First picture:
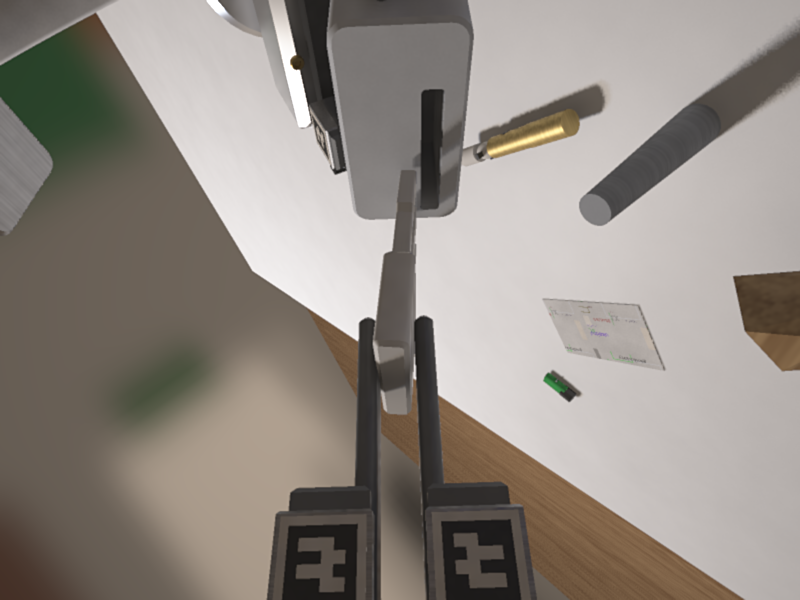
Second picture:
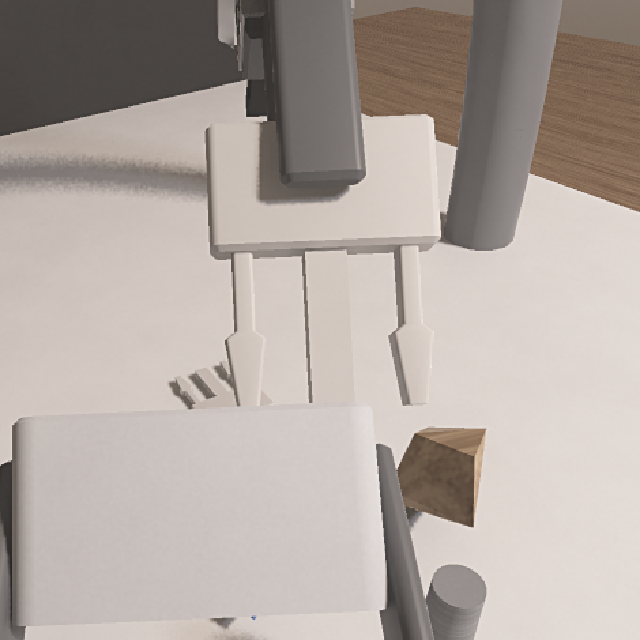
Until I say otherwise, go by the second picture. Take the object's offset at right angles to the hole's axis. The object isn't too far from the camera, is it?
No, it isn't.
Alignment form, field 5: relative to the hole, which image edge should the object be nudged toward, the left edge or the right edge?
Left edge
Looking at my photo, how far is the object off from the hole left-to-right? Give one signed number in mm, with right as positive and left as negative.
+19 mm
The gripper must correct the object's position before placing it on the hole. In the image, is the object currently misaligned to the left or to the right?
To the right
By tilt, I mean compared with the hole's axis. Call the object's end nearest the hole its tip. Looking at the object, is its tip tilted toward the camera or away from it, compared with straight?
away
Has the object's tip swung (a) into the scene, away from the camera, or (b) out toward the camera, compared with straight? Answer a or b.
a
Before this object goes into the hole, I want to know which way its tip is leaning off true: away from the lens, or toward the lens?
Away from the lens
